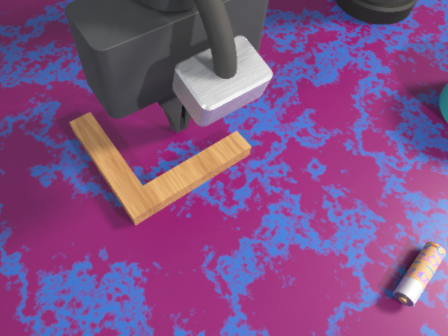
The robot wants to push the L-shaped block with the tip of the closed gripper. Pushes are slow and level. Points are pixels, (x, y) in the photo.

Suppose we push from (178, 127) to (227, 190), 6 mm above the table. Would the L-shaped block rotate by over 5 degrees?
Yes.
